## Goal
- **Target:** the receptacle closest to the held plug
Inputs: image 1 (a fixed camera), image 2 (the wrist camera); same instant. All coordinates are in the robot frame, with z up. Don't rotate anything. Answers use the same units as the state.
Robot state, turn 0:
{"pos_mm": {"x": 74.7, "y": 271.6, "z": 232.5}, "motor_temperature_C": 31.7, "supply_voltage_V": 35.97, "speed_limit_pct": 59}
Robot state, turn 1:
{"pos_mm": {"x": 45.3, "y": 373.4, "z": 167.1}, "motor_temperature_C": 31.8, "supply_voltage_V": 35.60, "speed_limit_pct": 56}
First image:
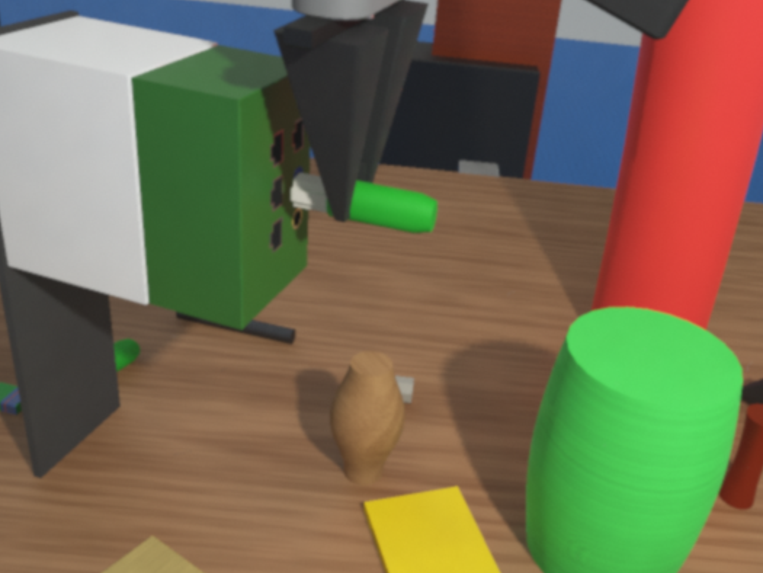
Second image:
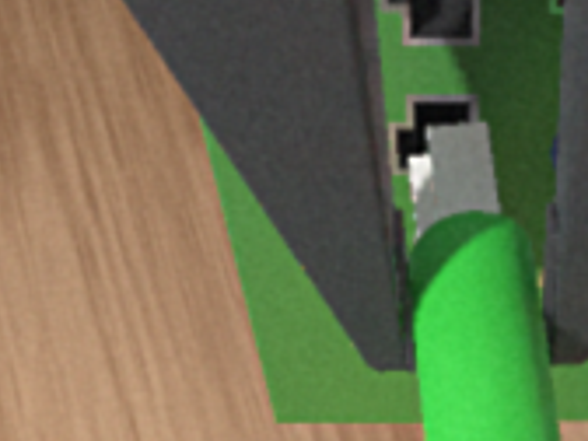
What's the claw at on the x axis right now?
45.3 mm
